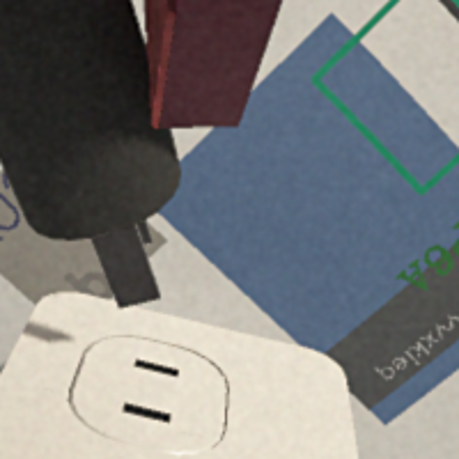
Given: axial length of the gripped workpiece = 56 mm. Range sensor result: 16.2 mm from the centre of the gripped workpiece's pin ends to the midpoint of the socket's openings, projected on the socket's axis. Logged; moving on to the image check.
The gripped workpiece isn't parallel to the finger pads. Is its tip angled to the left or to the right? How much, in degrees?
16° right
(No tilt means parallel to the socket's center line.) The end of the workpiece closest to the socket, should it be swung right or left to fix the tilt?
It should be swung left.
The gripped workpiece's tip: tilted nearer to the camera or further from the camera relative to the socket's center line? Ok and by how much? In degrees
21° further
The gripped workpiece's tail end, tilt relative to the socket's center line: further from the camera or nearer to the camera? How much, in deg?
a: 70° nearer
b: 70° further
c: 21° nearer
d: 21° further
c
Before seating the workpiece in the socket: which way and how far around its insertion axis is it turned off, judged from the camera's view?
counterclockwise 12°
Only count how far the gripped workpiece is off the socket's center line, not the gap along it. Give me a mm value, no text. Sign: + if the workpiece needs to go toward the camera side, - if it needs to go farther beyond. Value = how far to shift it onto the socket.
5.3
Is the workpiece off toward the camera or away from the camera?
away from the camera
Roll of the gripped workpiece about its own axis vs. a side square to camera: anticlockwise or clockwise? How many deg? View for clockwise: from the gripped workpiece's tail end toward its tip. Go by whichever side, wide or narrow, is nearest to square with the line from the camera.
9° clockwise
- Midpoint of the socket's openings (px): [152, 389]
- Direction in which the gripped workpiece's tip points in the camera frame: [0.29, 0.79, 0.55]
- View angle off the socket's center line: 56°
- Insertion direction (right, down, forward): [-0.19, 0.92, 0.33]
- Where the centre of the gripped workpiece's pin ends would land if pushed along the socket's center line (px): [115, 361]
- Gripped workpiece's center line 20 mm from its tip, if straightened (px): [165, 149]
